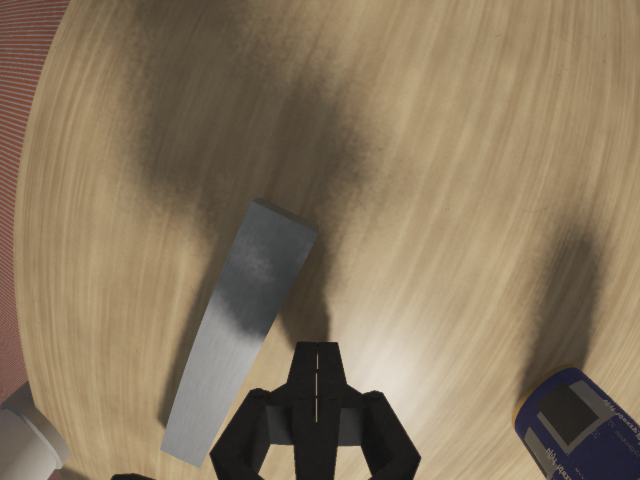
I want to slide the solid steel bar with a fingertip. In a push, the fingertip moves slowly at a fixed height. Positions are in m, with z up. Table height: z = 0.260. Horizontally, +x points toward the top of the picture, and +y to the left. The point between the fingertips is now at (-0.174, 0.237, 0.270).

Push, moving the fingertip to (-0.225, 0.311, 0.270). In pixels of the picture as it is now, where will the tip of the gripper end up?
(193, 420)

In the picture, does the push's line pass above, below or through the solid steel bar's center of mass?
Below it

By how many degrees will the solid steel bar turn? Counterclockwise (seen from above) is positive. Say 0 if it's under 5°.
-12

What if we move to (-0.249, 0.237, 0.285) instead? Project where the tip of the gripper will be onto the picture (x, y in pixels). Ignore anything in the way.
(317, 473)

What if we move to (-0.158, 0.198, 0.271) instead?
(402, 330)

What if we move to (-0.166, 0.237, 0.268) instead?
(317, 344)
